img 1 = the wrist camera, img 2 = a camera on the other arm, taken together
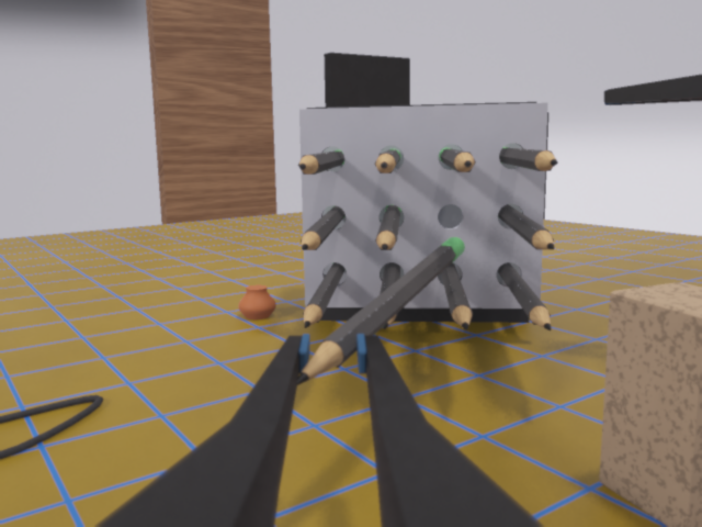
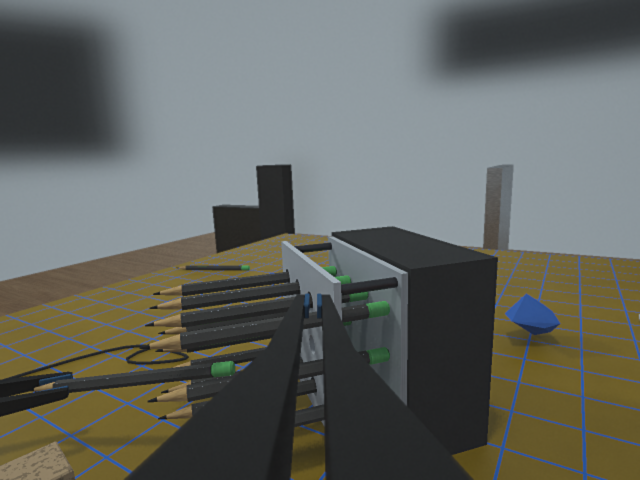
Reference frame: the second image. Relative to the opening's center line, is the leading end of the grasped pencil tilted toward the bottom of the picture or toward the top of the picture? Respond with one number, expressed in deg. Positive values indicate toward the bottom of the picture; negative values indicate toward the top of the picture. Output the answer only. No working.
4
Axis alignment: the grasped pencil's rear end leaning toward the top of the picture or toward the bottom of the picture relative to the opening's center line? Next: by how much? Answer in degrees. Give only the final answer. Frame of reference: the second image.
Up, 4°
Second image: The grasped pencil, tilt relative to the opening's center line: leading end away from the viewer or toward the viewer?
Toward
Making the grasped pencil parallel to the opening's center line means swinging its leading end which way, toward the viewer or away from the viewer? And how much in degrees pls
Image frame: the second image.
Away, 21°
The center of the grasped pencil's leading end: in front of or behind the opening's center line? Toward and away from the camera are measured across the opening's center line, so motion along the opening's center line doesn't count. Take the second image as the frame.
Behind
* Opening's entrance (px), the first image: (450,216)
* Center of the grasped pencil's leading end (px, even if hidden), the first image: (455,245)
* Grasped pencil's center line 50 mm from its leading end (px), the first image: (405,289)
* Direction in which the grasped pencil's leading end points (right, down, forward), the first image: [0.44, -0.27, 0.85]
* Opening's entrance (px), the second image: (312,344)
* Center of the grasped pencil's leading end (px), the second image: (234,367)
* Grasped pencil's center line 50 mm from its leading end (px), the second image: (141,378)
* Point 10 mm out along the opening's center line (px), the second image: (294,347)
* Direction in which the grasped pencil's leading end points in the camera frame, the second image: [0.99, -0.13, -0.08]
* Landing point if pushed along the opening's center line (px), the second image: (312,353)
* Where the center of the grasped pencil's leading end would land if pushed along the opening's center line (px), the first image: (448,229)
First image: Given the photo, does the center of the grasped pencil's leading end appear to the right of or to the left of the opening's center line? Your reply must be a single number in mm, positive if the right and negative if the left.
-0.6
